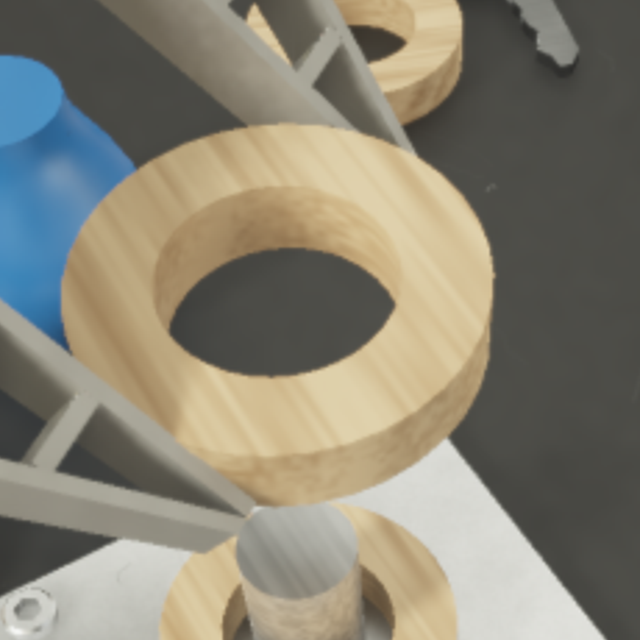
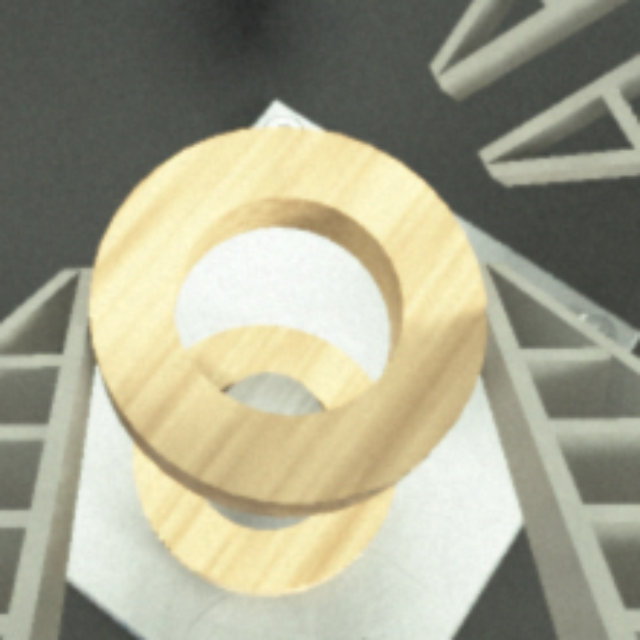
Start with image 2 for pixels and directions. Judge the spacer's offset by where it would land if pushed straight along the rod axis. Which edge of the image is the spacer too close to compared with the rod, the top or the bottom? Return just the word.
top
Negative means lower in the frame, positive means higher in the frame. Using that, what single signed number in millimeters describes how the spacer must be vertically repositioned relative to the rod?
-2.1 mm
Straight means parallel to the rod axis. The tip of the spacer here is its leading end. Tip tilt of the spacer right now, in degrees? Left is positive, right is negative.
+2°
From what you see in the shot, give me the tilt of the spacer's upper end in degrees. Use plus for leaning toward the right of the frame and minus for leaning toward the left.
2°
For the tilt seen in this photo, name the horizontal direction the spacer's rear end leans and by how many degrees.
Right, 2°
